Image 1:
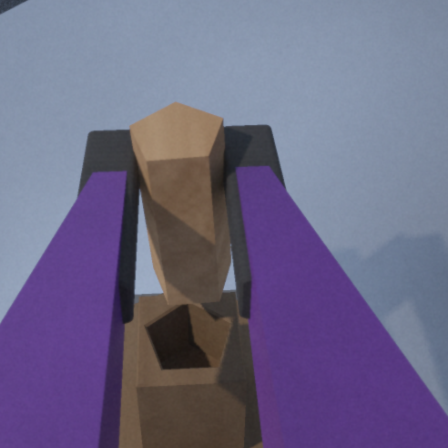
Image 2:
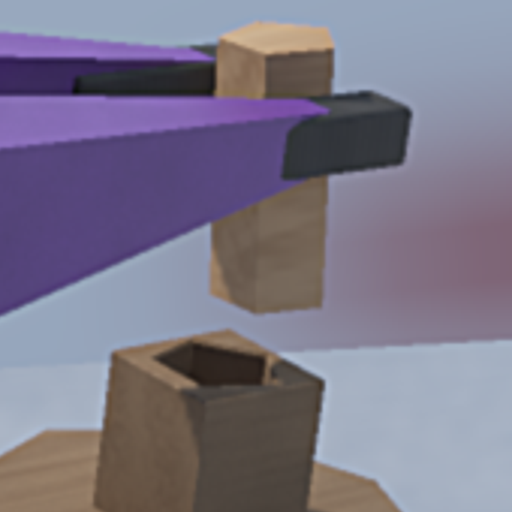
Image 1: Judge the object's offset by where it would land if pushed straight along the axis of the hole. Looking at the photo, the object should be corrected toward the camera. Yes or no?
Yes
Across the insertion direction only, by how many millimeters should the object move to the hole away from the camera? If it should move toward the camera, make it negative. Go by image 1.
-8 mm
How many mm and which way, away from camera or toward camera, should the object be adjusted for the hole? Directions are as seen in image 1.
8 mm toward the camera.
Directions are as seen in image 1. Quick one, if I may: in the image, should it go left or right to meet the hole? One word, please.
left
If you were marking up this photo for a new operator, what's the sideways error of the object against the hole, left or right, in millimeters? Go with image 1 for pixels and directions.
Right, 1 mm
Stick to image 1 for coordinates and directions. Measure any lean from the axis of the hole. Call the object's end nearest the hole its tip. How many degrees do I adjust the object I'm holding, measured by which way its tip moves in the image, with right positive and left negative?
-3°
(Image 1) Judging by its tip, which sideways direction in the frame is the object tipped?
Right
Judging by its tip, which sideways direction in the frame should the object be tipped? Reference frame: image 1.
Left
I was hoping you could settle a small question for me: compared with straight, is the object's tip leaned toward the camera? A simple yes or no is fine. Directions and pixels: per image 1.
No
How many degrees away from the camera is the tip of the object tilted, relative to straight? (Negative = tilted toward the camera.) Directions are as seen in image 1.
4°
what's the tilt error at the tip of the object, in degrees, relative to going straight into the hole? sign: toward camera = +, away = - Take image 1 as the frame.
-4°
